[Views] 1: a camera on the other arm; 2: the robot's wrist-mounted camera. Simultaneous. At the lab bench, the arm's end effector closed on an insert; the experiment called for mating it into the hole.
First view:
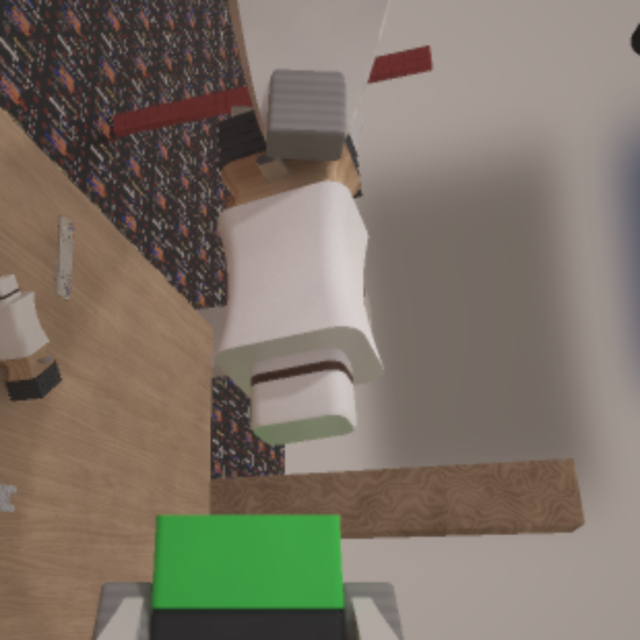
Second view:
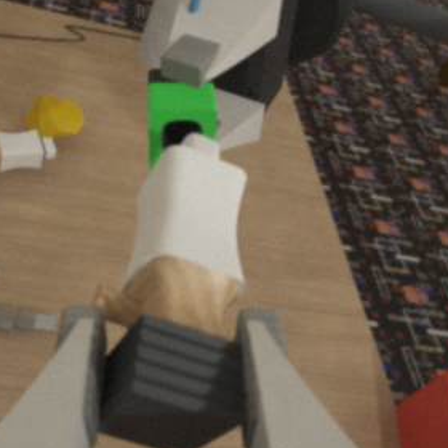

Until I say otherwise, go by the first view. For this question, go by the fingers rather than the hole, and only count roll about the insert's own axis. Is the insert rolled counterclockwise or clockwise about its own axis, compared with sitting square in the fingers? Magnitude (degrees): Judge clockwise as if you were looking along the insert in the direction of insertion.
clockwise, 23°
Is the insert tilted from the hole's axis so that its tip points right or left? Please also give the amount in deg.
right, 1°
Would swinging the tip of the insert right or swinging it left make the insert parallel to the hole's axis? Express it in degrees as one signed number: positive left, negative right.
1
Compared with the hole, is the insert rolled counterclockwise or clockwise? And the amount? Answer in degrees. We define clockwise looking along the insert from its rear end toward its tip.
clockwise, 23°
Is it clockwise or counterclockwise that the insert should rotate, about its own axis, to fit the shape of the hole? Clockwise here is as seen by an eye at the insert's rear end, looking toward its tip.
counterclockwise
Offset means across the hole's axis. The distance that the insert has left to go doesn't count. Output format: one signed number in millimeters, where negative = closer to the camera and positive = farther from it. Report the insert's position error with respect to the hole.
-2
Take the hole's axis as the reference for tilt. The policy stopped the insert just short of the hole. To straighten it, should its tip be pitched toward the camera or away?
Its tip should be pitched away from the camera.
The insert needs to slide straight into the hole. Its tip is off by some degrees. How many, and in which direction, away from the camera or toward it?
8 degrees, toward the camera.
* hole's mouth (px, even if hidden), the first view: (247, 522)
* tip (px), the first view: (303, 430)
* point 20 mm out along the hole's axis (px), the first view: (247, 416)
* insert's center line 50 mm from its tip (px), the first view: (293, 222)
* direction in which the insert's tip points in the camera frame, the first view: [0.00, 0.86, -0.51]
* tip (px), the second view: (193, 156)
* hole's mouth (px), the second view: (181, 144)
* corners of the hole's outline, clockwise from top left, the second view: (164, 122), (199, 122), (197, 163), (164, 164)
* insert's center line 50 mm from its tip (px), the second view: (176, 303)
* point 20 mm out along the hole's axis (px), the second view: (184, 187)
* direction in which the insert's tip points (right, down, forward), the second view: [0.13, -0.67, 0.74]
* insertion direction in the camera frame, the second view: [-0.01, -0.67, 0.75]
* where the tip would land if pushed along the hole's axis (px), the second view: (190, 120)
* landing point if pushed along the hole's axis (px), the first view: (306, 521)
